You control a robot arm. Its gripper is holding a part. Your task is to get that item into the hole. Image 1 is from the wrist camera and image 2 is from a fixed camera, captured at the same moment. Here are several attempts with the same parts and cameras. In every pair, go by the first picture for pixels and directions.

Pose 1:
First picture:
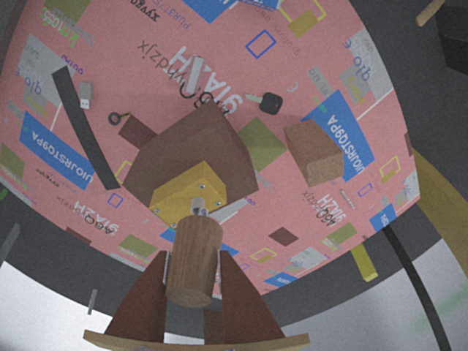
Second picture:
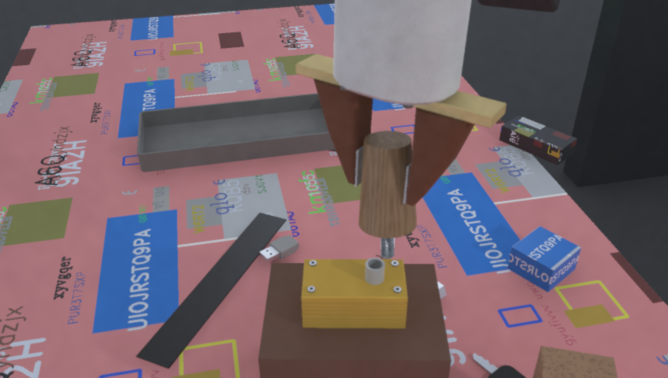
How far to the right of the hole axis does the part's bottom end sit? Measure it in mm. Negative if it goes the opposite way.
4

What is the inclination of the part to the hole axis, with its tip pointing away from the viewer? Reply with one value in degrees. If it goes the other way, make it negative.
4

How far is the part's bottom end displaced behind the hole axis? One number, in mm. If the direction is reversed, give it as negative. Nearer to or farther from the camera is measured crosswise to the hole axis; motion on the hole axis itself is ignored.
-6

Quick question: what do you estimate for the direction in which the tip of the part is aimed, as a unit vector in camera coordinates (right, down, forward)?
[0.02, -0.51, 0.86]

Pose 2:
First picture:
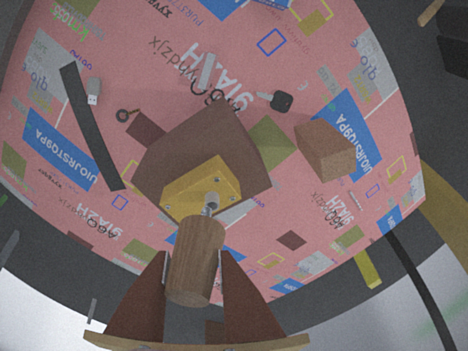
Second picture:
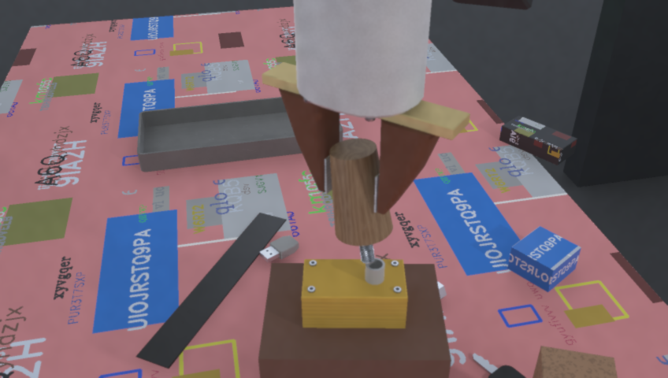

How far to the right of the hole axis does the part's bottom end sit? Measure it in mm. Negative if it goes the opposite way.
-4

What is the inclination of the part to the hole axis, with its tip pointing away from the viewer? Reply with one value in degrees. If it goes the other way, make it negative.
-1

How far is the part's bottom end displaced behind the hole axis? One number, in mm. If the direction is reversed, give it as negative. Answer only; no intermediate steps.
2

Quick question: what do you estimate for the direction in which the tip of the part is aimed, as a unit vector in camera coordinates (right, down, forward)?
[0.08, -0.55, 0.83]

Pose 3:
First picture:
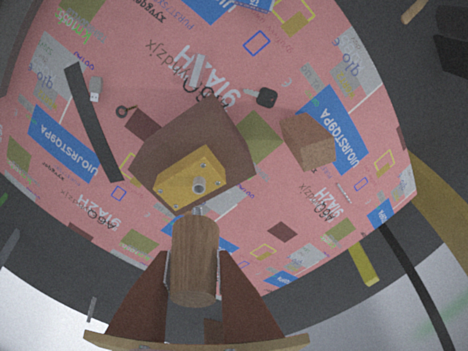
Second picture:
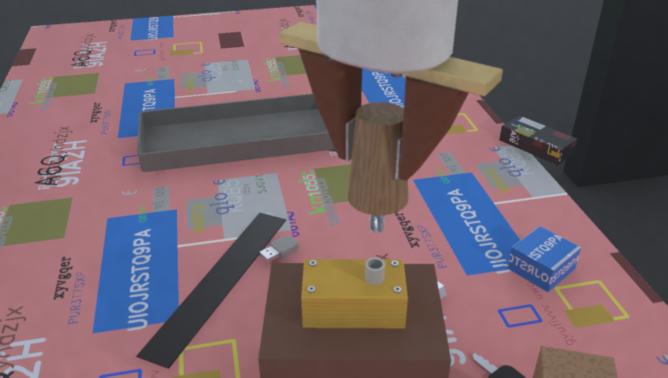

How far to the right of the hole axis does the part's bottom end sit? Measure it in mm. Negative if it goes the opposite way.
0

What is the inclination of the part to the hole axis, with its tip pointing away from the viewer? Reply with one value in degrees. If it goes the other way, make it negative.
0

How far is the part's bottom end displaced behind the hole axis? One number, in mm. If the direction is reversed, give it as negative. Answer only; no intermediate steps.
0

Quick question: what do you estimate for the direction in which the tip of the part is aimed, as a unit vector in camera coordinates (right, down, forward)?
[-0.08, -0.55, 0.83]
